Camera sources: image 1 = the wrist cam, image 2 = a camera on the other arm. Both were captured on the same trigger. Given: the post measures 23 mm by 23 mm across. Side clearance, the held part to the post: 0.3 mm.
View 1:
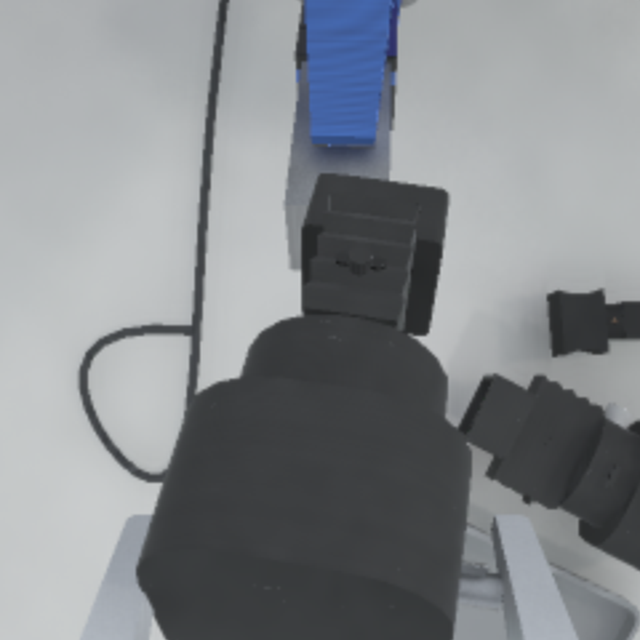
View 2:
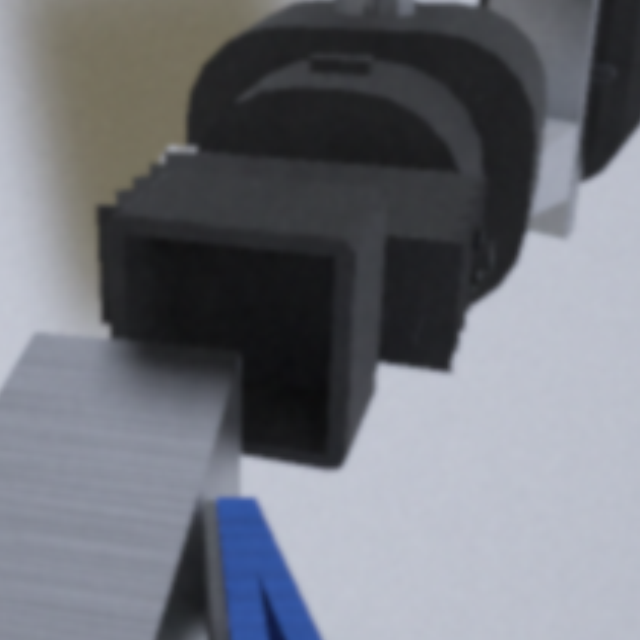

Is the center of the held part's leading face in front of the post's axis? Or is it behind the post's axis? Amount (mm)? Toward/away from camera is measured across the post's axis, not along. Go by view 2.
In front, 12 mm

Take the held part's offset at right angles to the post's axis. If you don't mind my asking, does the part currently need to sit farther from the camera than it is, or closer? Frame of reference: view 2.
farther

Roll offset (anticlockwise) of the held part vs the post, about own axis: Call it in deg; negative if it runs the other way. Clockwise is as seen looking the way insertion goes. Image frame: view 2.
-1

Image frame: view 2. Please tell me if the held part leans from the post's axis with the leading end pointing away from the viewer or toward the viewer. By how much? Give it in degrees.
Toward, 4 degrees

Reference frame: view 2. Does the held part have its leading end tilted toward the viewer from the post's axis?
Yes

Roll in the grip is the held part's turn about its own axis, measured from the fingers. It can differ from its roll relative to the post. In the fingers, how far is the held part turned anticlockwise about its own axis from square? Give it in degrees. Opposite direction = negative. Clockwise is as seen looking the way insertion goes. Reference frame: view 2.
0

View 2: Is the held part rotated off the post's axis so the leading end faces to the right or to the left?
Left

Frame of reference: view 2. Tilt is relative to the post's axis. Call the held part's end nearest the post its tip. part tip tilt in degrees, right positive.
-9

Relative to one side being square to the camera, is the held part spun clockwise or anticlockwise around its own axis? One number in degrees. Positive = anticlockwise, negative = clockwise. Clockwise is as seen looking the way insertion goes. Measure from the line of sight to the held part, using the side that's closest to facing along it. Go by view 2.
-32

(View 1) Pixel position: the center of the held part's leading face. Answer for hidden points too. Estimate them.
(379, 228)

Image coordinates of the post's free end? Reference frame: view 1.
(337, 240)

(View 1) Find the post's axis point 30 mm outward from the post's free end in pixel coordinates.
(330, 348)

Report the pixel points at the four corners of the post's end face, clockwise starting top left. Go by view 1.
(284, 205), (389, 208), (385, 272), (290, 269)

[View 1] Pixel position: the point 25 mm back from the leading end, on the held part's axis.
(362, 309)

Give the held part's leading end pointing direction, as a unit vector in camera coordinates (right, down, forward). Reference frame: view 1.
[0.18, -0.86, 0.48]

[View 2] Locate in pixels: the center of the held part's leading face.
(225, 344)

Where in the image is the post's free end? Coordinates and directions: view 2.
(140, 427)

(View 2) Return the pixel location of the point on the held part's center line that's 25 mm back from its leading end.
(283, 264)

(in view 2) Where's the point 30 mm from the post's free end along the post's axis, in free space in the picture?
(193, 294)

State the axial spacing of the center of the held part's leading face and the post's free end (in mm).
4 mm

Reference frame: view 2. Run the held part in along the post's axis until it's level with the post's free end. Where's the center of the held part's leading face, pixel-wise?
(218, 365)

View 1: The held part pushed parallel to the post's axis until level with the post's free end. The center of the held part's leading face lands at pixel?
(380, 215)

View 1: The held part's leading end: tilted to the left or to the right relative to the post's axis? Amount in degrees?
Right, 7 degrees

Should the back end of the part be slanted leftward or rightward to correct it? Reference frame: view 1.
It should be slanted rightward.
